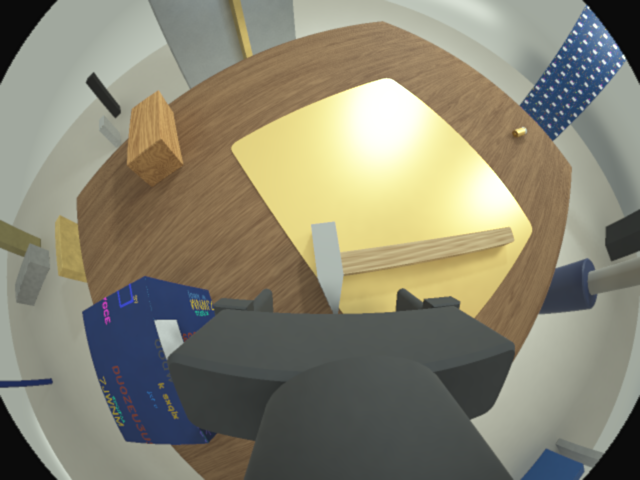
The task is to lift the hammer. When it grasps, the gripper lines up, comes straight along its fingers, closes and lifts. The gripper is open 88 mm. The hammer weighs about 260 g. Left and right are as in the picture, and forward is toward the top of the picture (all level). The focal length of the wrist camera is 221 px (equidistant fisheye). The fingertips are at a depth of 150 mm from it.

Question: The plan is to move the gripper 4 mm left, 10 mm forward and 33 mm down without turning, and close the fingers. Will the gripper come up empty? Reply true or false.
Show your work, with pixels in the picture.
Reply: Open fingertips: (277, 290) and (378, 290)
Their height above the table: 8 mm
Way in: clear.
The fingers overlap it by 17 mm from their tips.
Width at the pads: 17 mm
Once gripped, the pads press on it about 15° from head-on.
Weight: about 260 g
Center of mass: (347, 260)
The pads can hold that.
Answer: false

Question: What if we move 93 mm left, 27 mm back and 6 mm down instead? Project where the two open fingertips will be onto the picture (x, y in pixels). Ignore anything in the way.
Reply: (171, 324) and (267, 338)

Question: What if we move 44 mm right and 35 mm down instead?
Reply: (332, 303) and (426, 299)
